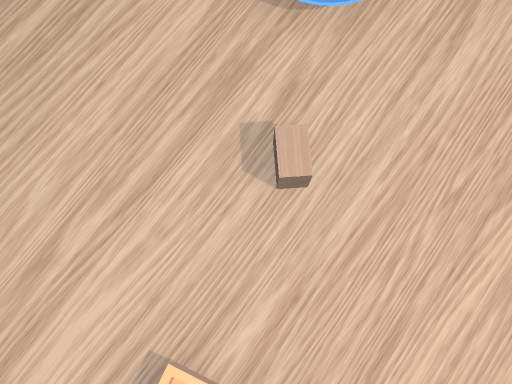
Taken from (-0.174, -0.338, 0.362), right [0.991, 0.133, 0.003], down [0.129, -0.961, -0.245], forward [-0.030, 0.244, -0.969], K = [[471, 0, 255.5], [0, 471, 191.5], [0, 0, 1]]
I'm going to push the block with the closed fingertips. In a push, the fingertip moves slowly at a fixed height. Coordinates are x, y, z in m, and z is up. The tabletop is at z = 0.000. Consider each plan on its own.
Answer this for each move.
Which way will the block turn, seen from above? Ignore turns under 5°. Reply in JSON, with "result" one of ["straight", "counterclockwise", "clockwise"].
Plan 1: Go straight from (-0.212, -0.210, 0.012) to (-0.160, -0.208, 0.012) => {"result": "clockwise"}
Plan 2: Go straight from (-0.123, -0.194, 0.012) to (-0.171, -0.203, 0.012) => {"result": "counterclockwise"}
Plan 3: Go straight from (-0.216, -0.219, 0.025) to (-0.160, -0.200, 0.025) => {"result": "clockwise"}
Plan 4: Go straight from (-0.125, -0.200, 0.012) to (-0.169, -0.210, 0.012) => {"result": "counterclockwise"}
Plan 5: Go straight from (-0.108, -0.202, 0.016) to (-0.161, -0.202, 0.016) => {"result": "counterclockwise"}
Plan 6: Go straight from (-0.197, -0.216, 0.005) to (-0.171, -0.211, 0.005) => {"result": "clockwise"}
